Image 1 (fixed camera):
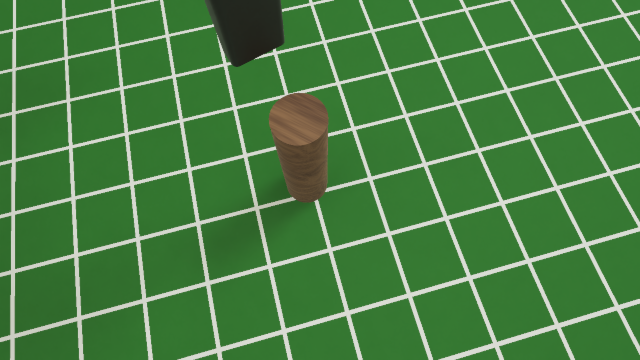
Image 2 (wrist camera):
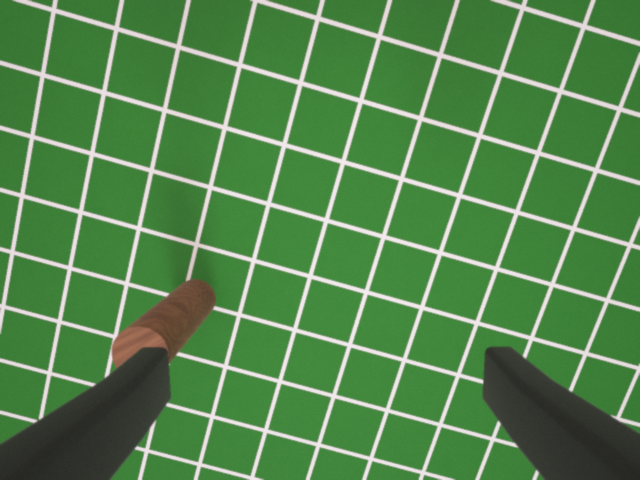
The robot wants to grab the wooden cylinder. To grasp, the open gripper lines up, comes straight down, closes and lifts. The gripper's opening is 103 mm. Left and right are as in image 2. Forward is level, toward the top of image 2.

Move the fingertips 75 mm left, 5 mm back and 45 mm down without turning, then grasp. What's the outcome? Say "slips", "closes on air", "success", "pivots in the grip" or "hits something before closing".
success

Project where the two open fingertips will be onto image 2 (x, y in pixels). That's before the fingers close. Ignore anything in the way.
(35, 337) and (271, 336)

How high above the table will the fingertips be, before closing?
57 mm

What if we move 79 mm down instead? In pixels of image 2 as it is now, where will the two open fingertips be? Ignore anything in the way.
(225, 302) and (426, 301)

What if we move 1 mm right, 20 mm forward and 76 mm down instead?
(224, 265) and (432, 264)

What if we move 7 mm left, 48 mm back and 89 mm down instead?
(219, 380) and (406, 380)

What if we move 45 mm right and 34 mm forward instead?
(306, 275) and (634, 274)
